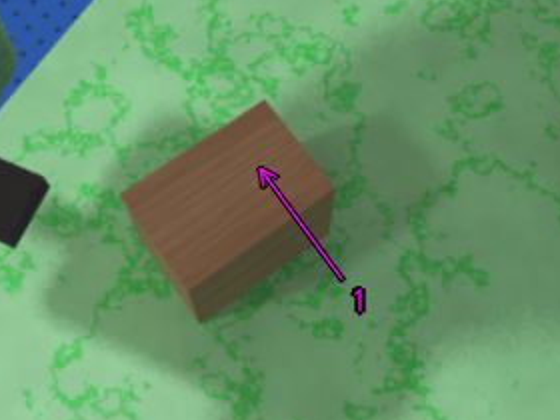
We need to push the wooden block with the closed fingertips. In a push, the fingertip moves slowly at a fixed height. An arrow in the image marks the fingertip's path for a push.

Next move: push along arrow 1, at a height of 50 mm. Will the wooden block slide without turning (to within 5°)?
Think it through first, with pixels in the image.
The push goes from [342, 279] to [260, 168].
In the image, it goes mostly up.
The center of mass is at [231, 215]. Projected to the push's height, it's at [229, 200].
The push's line passes right of the center of mass.
Pushing up, right of the center of mass, turns it counterclockwise.
Answer: No
